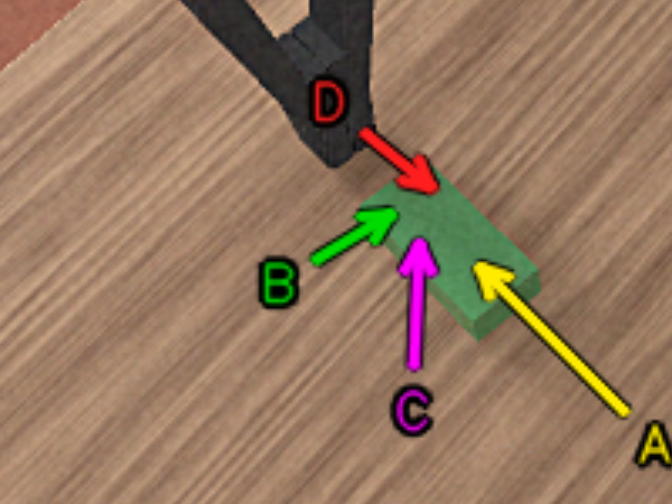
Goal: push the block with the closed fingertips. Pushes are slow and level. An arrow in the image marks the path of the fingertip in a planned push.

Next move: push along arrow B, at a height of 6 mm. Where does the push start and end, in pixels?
From [316, 259] to [390, 214]

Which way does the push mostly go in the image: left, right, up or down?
right

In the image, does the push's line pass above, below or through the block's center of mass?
Above it

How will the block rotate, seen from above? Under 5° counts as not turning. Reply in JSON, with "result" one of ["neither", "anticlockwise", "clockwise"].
{"result": "clockwise"}
